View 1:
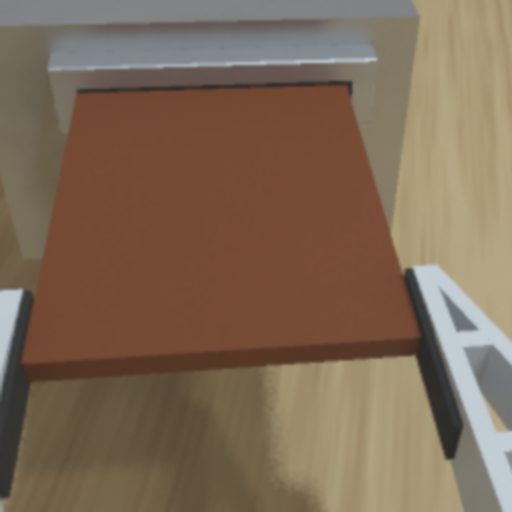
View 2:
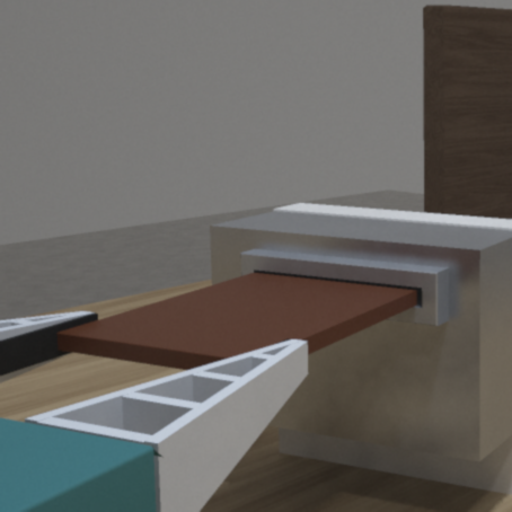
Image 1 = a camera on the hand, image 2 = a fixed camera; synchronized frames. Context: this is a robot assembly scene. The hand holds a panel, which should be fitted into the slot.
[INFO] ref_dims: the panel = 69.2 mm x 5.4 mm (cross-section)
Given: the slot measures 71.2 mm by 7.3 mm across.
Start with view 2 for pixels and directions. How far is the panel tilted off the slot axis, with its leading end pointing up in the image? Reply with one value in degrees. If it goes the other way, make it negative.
0

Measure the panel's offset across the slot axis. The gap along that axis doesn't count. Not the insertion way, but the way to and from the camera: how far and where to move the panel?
0.8 mm closer to the camera

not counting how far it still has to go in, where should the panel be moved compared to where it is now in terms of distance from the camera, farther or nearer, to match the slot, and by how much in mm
nearer, 0.8 mm

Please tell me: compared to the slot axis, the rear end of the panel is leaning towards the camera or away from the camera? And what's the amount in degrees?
0 degrees

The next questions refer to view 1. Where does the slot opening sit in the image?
(217, 97)

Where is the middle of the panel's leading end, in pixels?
(214, 97)

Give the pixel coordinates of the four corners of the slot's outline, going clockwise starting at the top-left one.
(75, 89), (353, 80), (351, 104), (80, 114)

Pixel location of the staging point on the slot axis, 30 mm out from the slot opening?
(222, 163)

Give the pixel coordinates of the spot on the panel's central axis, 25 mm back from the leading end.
(217, 152)

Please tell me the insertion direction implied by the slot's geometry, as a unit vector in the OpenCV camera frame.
[-0.12, -0.66, 0.74]

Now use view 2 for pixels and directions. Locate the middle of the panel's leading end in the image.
(332, 288)

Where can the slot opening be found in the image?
(335, 288)

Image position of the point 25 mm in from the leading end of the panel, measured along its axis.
(289, 304)

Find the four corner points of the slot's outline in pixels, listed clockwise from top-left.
(253, 269), (422, 287), (422, 308), (254, 288)

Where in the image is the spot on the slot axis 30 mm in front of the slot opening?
(283, 307)

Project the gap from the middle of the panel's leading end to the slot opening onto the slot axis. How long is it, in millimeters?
0.3 mm

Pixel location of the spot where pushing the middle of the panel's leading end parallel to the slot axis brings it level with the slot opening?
(333, 288)

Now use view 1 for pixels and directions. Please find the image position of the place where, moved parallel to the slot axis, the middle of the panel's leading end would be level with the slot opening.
(214, 97)
